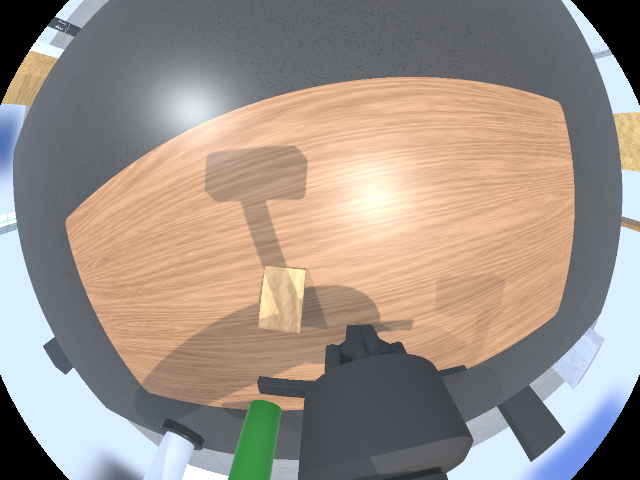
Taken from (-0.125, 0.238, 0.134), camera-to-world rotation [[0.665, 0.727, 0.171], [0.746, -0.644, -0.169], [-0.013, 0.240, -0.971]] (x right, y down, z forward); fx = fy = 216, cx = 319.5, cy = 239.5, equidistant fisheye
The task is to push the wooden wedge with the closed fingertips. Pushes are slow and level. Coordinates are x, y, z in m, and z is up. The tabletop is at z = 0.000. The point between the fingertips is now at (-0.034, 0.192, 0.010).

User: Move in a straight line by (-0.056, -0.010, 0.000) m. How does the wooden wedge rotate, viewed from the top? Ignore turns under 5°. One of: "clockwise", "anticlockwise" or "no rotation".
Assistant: anticlockwise

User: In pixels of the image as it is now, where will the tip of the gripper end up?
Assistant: (293, 289)

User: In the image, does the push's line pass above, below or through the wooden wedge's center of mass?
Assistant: Above it
